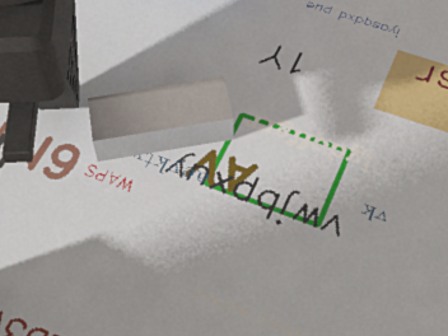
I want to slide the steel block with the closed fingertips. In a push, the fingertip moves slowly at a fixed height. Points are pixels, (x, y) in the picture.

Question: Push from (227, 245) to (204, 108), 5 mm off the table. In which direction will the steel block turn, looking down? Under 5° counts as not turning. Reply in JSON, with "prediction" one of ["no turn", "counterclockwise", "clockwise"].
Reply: {"prediction": "counterclockwise"}
